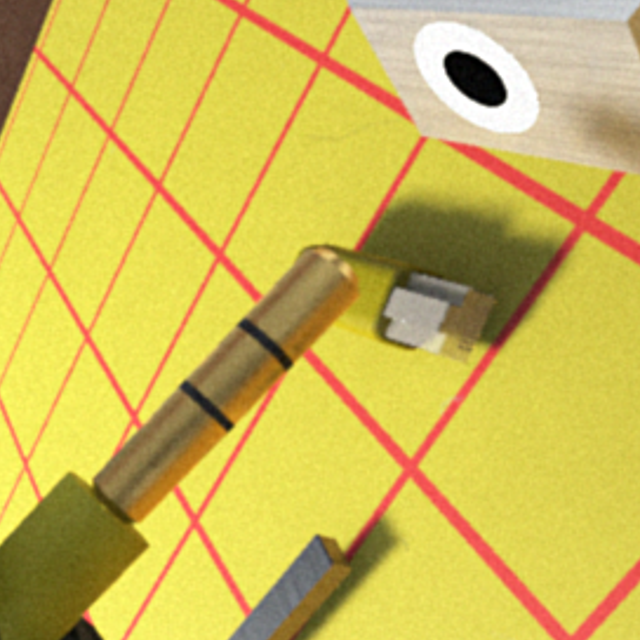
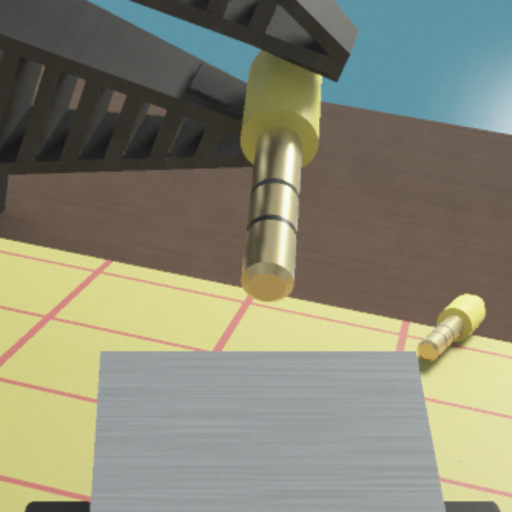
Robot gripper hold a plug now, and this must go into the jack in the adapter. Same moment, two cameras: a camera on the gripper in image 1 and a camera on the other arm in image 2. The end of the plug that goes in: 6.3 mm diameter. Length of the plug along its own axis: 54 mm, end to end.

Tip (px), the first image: [340, 265]
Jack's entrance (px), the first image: [475, 79]
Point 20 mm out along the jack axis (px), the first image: [319, 255]
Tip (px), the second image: [266, 287]
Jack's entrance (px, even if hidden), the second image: [283, 399]
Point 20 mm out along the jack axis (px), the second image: [273, 271]
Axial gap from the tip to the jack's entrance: 19 mm
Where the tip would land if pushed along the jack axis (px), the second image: [275, 411]
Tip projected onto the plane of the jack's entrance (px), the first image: [490, 96]

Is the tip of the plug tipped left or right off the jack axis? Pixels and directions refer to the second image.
Left

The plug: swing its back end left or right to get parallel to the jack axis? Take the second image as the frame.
Left

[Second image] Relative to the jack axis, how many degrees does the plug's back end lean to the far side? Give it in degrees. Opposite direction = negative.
2.9

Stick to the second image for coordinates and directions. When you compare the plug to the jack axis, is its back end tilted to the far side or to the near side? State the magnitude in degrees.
2.9° to the far side

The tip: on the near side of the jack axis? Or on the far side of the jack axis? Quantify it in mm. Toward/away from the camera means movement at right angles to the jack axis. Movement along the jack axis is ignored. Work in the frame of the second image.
2 mm to the far side

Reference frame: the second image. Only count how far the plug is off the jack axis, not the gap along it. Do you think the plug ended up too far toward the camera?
No
